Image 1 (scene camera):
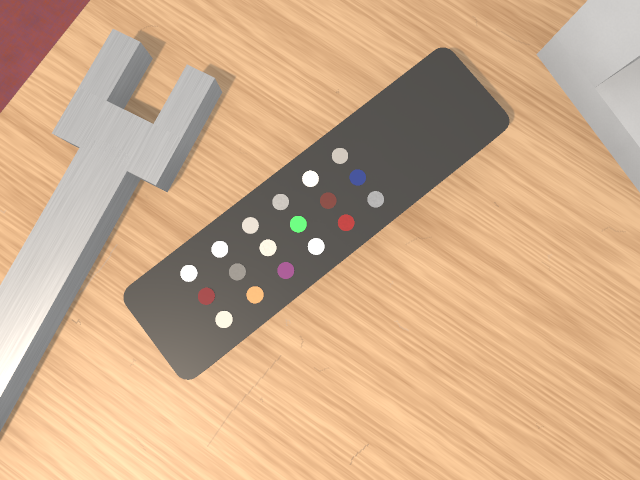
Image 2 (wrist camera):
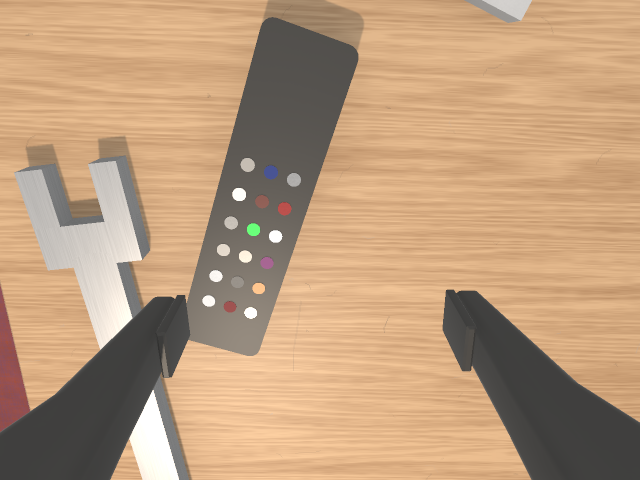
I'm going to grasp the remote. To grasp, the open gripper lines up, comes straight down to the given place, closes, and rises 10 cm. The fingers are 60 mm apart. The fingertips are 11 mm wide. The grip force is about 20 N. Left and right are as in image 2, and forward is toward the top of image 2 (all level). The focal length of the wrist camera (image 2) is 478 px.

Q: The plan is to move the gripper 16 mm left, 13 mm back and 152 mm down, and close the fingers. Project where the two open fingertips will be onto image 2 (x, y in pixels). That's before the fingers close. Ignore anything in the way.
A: (229, 193) and (340, 191)

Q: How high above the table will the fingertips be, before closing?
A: 4 mm

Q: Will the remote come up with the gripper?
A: No
